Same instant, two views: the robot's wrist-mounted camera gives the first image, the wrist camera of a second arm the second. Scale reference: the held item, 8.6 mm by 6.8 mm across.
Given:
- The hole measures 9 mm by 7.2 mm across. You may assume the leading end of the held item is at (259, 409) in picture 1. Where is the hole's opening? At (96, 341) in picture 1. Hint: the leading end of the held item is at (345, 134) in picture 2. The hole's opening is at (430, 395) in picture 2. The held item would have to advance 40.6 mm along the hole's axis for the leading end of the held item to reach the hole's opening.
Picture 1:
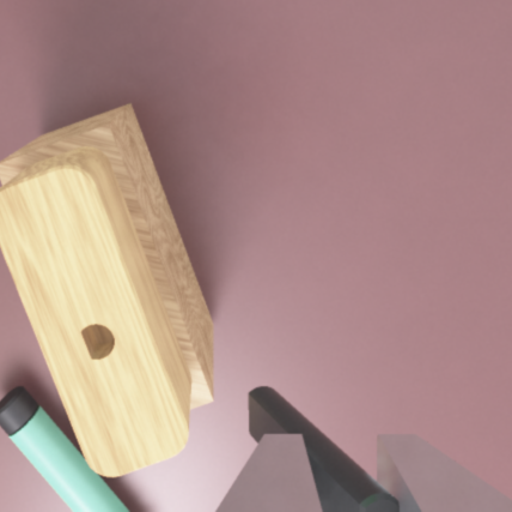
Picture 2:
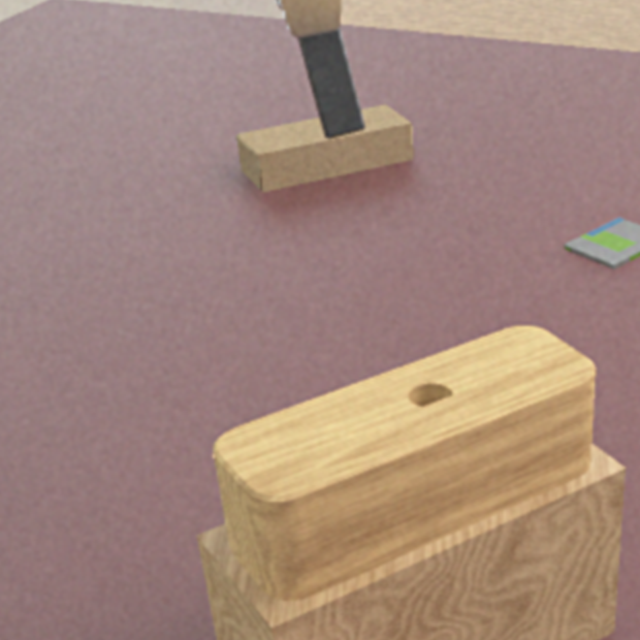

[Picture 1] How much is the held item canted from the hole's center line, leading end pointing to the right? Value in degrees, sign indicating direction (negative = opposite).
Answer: -18
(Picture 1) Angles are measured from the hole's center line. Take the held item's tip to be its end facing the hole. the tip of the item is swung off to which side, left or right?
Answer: left
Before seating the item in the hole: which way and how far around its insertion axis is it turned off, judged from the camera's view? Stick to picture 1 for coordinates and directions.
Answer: clockwise 20°
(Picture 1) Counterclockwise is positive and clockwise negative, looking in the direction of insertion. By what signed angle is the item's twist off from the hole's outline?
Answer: -20°
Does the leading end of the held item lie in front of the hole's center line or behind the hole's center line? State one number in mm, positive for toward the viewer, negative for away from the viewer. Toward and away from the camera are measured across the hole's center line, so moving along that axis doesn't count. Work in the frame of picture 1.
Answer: 12.2
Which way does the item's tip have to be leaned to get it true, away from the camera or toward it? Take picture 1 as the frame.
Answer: Toward
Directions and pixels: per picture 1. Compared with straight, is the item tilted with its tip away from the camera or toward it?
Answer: It's tilted with its tip away from the camera.
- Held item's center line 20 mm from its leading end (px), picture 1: (312, 463)
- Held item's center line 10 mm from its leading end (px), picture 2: (332, 83)
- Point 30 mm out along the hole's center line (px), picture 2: (424, 257)
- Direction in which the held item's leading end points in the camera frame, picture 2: [0.24, 0.92, 0.32]
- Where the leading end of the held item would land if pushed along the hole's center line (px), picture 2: (360, 313)
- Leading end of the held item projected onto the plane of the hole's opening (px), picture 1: (248, 311)
